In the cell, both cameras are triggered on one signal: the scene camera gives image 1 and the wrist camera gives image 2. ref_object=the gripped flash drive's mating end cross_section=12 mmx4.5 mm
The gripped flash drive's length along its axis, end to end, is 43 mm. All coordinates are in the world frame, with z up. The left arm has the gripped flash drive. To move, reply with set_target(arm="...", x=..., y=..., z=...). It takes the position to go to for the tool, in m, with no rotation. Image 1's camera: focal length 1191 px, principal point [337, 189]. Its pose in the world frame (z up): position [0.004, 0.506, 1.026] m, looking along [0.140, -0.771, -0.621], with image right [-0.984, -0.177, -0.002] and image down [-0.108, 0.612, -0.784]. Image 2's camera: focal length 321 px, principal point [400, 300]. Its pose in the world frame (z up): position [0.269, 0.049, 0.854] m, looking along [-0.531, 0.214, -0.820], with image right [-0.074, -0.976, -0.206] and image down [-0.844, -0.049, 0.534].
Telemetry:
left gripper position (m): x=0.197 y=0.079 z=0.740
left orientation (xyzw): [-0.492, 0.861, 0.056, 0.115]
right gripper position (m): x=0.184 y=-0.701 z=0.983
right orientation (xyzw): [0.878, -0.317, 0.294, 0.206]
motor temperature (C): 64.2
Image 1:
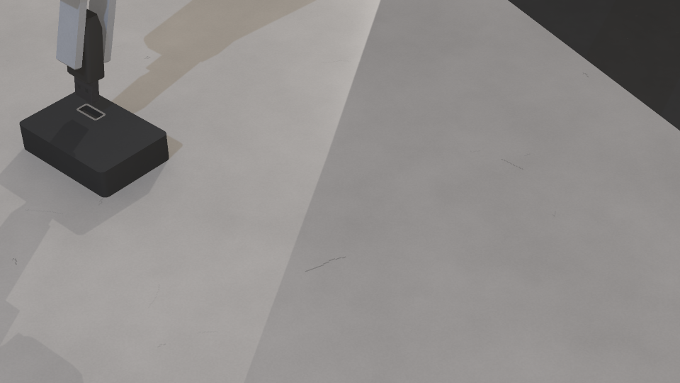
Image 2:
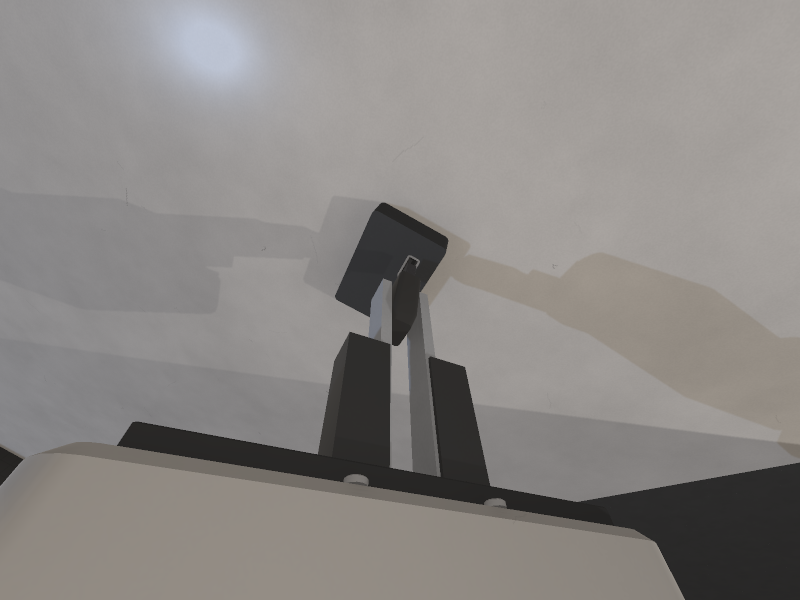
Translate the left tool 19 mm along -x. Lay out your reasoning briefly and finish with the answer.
Now at x=0.197 y=0.079 z=0.740
Move by x=-0.019 y=0.000 z=0.000
x: 0.197 - 0.019 = 0.178
y: 0.079 + 0.000 = 0.079
z: 0.740 + 0.000 = 0.740
Answer: set_target(arm="left", x=0.178, y=0.079, z=0.740)

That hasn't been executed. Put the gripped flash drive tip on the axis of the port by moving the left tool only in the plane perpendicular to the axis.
set_target(arm="left", x=0.196, y=0.080, z=0.740)
